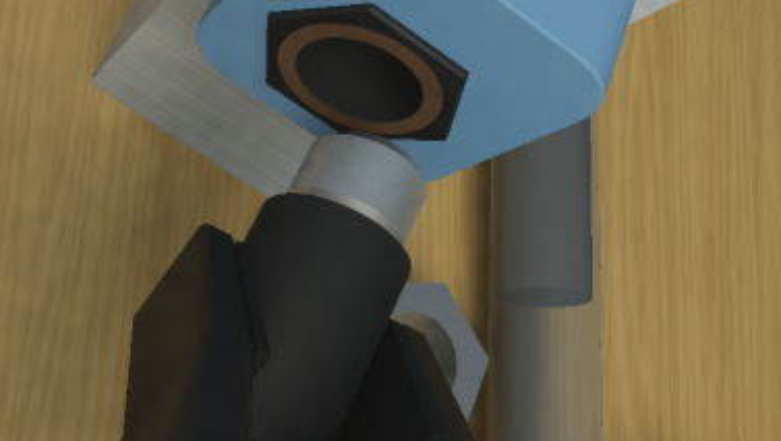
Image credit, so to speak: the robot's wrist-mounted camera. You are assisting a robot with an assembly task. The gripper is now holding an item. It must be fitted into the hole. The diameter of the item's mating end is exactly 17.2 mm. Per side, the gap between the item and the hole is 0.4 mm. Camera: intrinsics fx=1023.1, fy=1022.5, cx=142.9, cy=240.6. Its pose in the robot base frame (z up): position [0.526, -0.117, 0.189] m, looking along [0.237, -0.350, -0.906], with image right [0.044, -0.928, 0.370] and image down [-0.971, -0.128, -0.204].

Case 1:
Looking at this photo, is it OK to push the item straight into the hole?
No. Swing the item's back end 3 degrees to the right, pivoting on its tip. Move the item 6.1 mm to the left and 7.7 mm nearer to the camera. Then guide it straight in.
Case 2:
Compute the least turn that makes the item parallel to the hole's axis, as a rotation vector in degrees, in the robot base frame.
[1, 1, 3]
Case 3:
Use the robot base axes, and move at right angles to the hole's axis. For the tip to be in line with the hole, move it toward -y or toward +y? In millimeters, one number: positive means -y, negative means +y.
-7.9
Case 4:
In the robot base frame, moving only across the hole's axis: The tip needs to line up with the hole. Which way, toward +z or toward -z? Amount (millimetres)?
4.6 mm +z
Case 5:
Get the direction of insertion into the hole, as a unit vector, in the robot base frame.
[0.91, -0.40, 0.00]
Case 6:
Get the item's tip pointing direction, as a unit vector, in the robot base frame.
[0.90, -0.44, 0.02]
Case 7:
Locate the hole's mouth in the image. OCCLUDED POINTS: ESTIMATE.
(357, 81)
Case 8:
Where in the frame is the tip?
(374, 158)
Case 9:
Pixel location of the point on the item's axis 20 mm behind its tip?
(316, 277)
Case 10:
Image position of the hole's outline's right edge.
(421, 105)
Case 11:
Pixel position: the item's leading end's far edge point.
(365, 177)
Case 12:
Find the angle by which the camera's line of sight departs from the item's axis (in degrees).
60
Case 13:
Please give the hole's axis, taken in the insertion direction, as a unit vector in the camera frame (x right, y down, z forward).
[0.41, -0.84, 0.36]
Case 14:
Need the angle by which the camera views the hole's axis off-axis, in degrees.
56
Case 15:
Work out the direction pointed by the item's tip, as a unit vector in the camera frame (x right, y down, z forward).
[0.46, -0.82, 0.34]
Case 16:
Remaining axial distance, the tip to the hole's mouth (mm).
5.7 mm
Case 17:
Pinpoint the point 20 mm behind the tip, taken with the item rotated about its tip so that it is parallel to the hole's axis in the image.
(323, 280)
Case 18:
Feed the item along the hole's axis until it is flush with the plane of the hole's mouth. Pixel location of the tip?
(387, 126)
